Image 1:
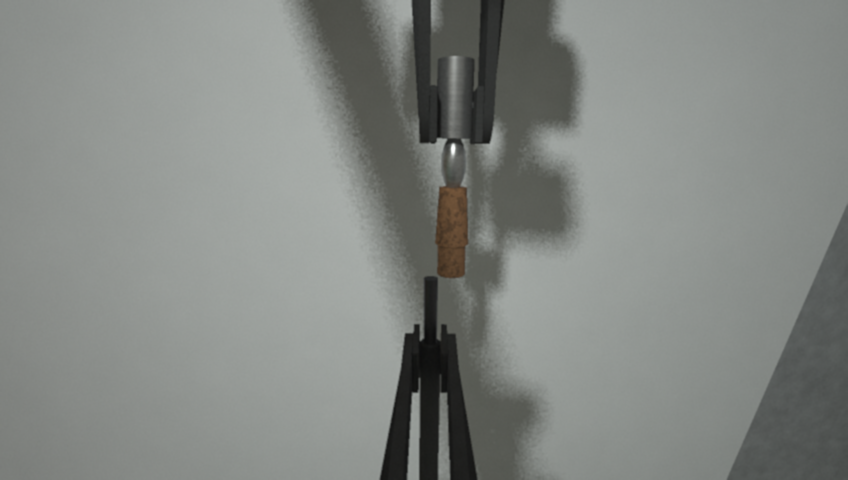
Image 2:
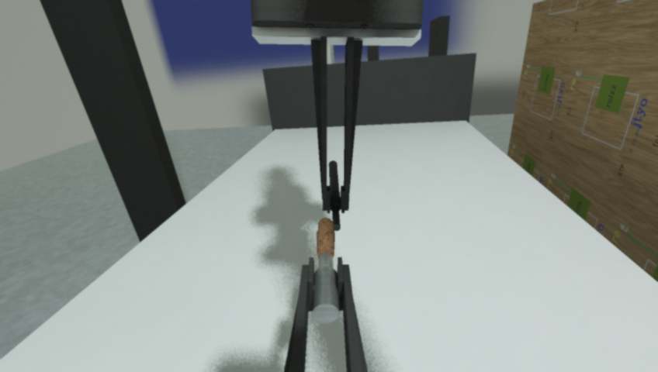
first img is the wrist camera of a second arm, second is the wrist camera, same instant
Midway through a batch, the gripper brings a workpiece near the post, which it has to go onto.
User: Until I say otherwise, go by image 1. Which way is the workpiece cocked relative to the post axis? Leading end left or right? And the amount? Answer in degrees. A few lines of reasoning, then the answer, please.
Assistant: Leading end at (450, 274)
50 mm back along its center line: (454, 132)
If it were straight, that would be at (454, 132)
The difference has a component of 0.0 px right
At about 2.98 px/mm, that's 0.0 / 2.98 = 0.0 mm
Its tail end leans asin(0.0 / 50) = 0° that way
Final answer: 0°

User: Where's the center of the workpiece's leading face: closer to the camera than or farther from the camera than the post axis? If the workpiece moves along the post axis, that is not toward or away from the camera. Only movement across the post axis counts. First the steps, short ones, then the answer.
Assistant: Image 1: leading end at (450, 274), post at (430, 278)
Image 2: leading end at (325, 224), post at (336, 227)
Let g be the gap along the axis, d the offset away from image 1's camera, and s the offset to the right in image 1
s ≈ 7.5 mm
In image 1 it looks 1.6 mm out along the axis: 0.95 g + 0.32 d - 0.01 s = 1.6
In image 2 it looks -2.8 mm out along the axis: 0.56 g + 0.83 d - 0.07 s = -2.8
Solving: g = 3.5 mm, d = -5.1 mm
Final answer: closer

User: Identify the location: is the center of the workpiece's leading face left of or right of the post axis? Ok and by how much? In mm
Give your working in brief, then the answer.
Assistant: Leading end at (450, 274), post at (430, 278)
Gap along the axis ≈ 3.5 mm
Pushed straight on, it lands at (450, 283)
Its miss has a component of 20.0 px right
Scale that way ≈ 2.67 px/mm
Offset = 20.0 / 2.67 = 7.5 mm
Final answer: right, 7.5 mm
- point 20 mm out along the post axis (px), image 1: (431, 226)
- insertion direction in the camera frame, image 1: [-0.01, 0.97, 0.24]
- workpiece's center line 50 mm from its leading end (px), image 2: (325, 277)
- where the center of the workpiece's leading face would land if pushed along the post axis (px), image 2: (325, 221)
